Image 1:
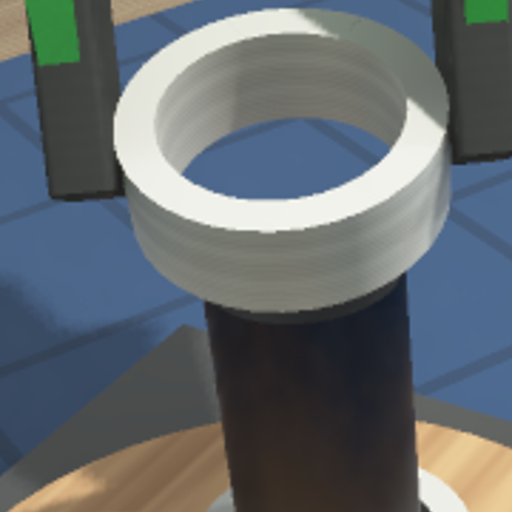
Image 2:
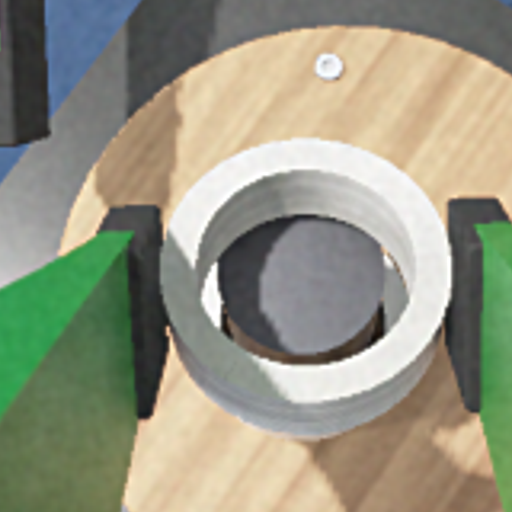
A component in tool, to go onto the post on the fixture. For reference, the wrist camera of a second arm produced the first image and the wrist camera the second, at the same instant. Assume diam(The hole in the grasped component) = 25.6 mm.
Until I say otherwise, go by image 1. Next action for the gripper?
Tilt the component's tail end 13.7° further from the camera, pivoting on its leading end. Move the component 6 mm nearer to the camera. Then push it straight on.
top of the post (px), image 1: (302, 267)
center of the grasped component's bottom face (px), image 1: (290, 197)
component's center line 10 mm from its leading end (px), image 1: (281, 123)
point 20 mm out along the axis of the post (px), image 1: (283, 90)
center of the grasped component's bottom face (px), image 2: (305, 305)
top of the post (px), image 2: (300, 270)
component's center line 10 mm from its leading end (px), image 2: (306, 269)
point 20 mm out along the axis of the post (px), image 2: (299, 232)
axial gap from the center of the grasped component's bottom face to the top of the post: 5 mm
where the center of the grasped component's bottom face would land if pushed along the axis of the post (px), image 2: (305, 313)
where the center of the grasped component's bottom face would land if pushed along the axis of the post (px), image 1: (295, 241)
